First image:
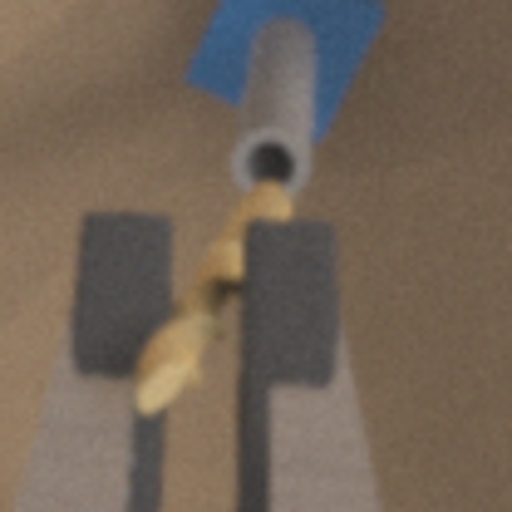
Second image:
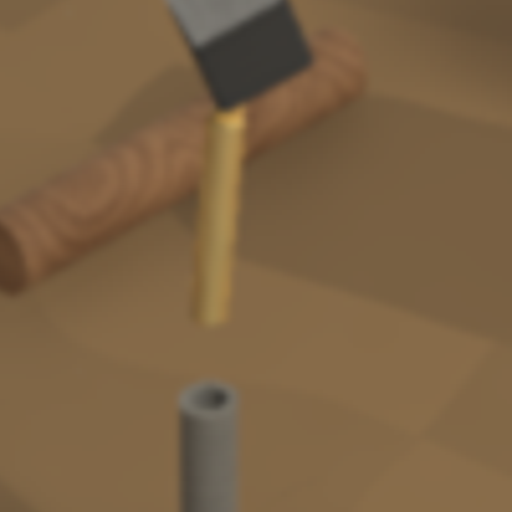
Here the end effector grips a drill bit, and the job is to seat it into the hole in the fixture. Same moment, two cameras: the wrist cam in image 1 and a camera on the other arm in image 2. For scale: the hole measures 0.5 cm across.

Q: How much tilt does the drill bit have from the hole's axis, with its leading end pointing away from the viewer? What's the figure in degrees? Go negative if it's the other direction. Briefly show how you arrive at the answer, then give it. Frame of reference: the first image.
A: Leading end at (268, 204)
50 mm back along its center line: (177, 358)
If it were straight, that would be at (242, 436)
The difference has a component of 65.6 px toward the viewer
At about 13.08 px/mm, that's 65.6 / 13.08 = 5.0 mm
Its tail end leans asin(5.0 / 50) = 6° that way, so its leading end points away from the viewer
So: +6

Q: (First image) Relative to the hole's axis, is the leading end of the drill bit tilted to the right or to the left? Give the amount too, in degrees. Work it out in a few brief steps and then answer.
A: Leading end at (268, 204)
50 mm back along its center line: (177, 358)
If it were straight, that would be at (242, 436)
The difference has a component of 72.8 px to the left
At about 14.27 px/mm, that's 72.8 / 14.27 = 5.1 mm
Its tail end leans asin(5.1 / 50) = 6° that way, so its leading end points to the right
So: 6° right
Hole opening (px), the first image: (270, 165)
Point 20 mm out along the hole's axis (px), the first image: (263, 234)
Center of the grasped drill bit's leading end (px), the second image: (208, 319)
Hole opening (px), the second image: (208, 398)
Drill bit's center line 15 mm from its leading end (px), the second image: (218, 203)
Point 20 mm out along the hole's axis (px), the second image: (208, 259)
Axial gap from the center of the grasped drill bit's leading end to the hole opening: 11.7 mm
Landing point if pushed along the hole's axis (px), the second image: (208, 399)
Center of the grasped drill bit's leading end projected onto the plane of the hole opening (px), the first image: (272, 165)
